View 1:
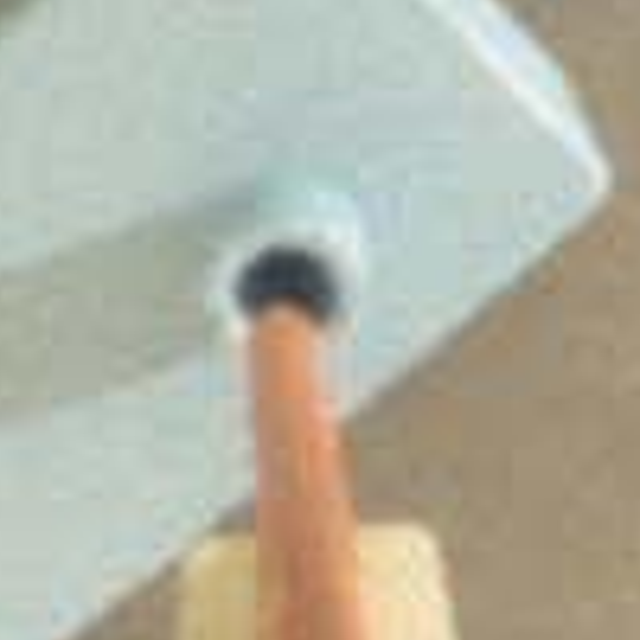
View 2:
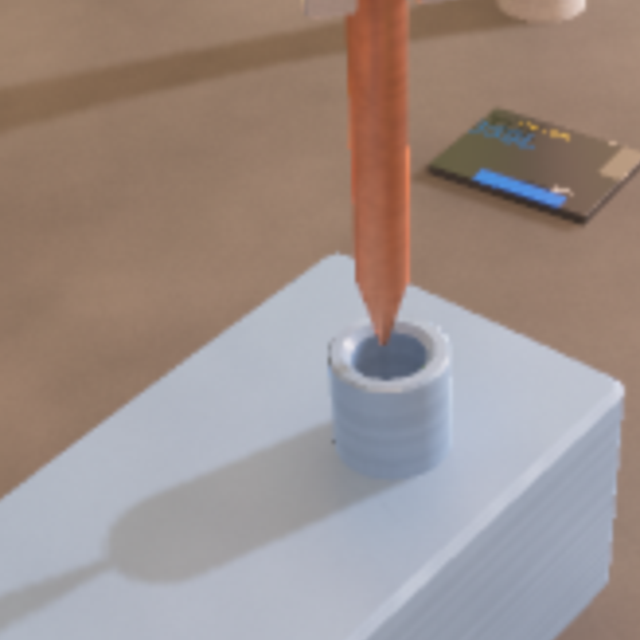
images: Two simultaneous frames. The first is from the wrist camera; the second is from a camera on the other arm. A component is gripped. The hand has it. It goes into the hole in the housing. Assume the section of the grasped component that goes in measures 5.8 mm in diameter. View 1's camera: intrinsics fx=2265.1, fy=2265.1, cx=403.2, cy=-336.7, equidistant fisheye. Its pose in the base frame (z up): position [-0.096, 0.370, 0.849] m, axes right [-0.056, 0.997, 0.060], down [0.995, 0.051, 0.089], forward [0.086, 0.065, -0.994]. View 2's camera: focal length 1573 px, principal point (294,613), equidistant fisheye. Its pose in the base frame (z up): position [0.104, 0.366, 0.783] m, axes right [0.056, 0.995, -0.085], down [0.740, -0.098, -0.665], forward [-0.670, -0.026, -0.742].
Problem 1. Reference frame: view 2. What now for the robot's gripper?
It's lined up and straight, so guide it straight in.
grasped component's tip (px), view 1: (277,306)
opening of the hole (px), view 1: (283,300)
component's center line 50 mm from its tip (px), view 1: (312,596)
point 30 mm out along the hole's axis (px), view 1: (287,455)
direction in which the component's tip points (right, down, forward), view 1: [-0.10, -0.08, 0.99]
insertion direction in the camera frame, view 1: [-0.06, -0.09, 0.99]
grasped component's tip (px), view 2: (383,342)
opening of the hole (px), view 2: (388,349)
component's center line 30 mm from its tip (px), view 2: (378,97)
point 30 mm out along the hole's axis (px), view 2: (373,109)
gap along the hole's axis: 1.2 mm
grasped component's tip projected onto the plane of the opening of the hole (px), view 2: (384,351)
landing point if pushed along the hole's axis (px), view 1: (276,301)
